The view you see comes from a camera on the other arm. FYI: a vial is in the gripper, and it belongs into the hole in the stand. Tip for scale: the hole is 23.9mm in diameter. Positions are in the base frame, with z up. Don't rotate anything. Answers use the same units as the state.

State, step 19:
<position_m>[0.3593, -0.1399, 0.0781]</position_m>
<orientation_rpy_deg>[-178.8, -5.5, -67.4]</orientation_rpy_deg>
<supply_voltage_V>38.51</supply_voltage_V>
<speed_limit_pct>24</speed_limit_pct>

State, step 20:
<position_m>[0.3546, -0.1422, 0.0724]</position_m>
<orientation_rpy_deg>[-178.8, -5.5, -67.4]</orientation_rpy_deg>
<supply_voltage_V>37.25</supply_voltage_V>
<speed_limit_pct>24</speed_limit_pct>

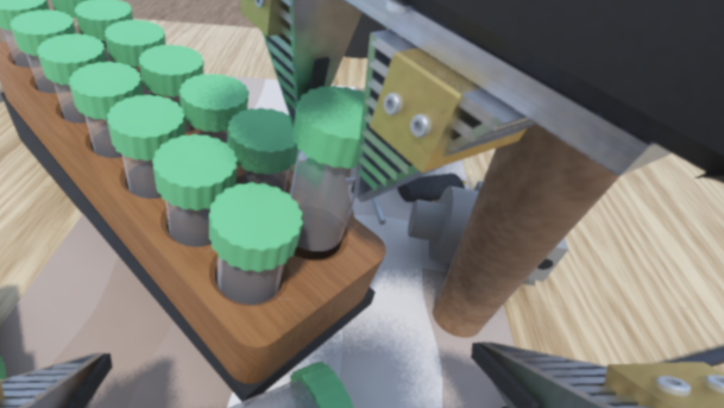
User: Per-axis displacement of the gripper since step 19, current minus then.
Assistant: [-0.0047, -0.0023, -0.0057]

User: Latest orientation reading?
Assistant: [-178.8, -5.5, -67.4]

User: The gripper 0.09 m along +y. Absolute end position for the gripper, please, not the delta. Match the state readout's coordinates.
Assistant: [0.3546, -0.0522, 0.0724]
